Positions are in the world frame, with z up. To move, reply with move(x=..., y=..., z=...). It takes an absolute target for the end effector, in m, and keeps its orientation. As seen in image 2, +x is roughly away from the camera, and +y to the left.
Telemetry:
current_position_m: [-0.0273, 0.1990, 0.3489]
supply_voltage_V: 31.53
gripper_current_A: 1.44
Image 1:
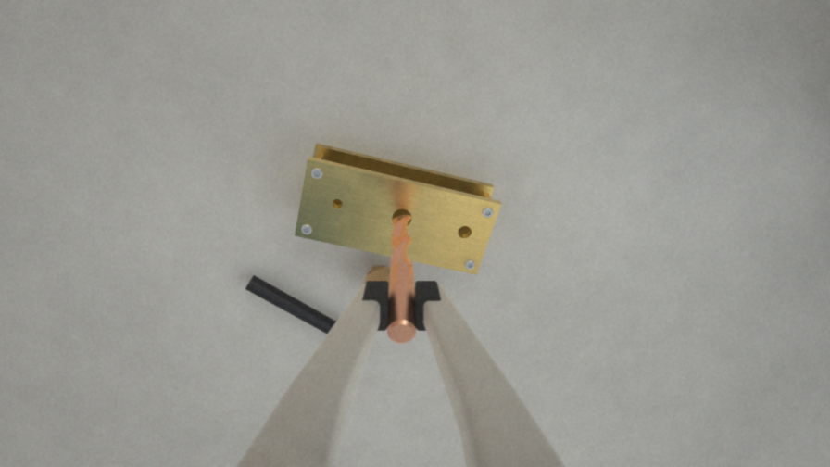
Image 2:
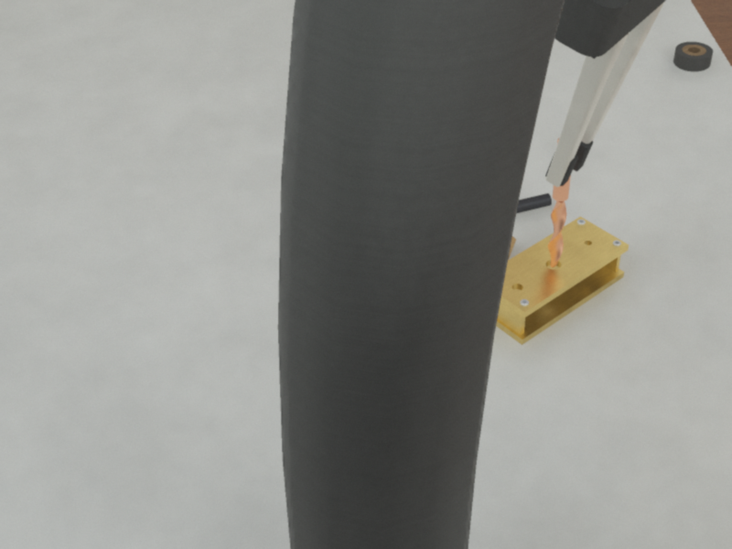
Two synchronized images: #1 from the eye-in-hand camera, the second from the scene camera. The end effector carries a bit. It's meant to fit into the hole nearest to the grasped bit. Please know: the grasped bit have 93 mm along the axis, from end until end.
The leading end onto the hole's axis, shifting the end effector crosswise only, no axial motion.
move(x=-0.0273, y=0.1990, z=0.3489)
